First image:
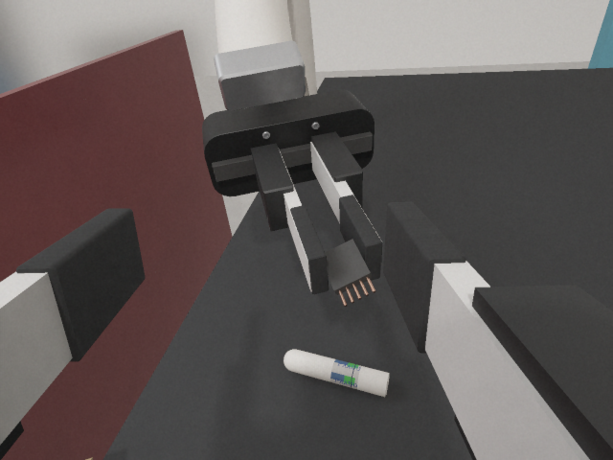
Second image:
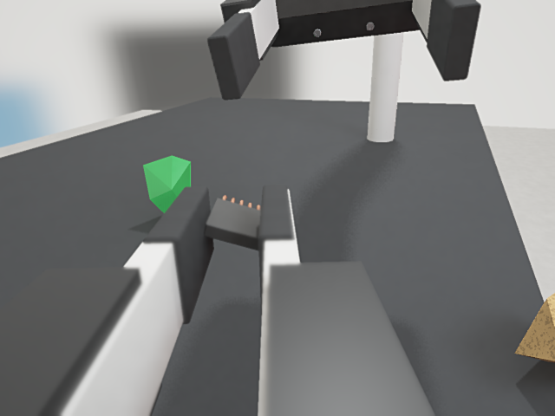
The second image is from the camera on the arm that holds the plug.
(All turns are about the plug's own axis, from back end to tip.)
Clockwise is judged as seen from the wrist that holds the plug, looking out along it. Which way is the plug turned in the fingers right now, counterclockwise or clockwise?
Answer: Clockwise
